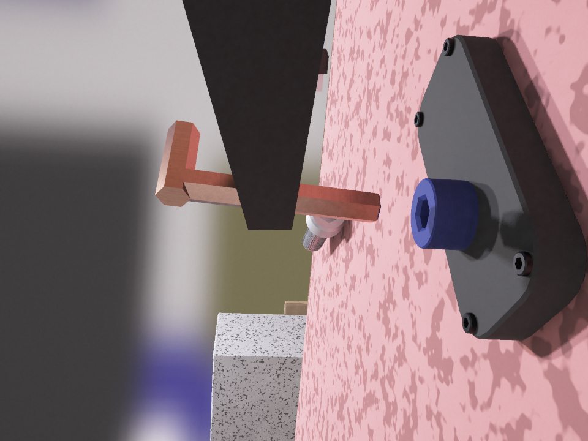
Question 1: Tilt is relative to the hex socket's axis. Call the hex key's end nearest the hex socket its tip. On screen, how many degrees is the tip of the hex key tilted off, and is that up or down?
4°, down

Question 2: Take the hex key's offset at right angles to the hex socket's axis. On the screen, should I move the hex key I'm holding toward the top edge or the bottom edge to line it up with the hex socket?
bottom

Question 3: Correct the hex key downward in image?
Yes

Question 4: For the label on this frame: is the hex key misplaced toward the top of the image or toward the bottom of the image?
Top

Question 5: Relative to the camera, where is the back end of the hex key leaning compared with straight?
Toward the camera

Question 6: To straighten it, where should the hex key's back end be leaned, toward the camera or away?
It should be leaned away from the camera.
